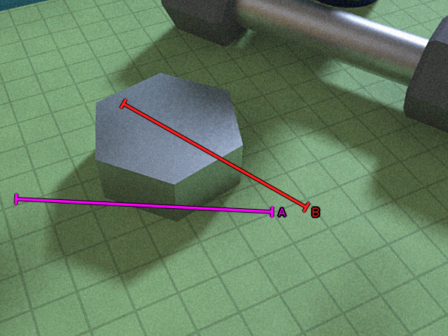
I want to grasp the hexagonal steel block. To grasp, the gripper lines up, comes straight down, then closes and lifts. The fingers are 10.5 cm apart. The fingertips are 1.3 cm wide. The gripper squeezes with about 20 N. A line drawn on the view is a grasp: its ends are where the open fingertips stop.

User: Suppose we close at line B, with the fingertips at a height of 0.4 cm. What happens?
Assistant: It's held firmly, and lifts cleanly.
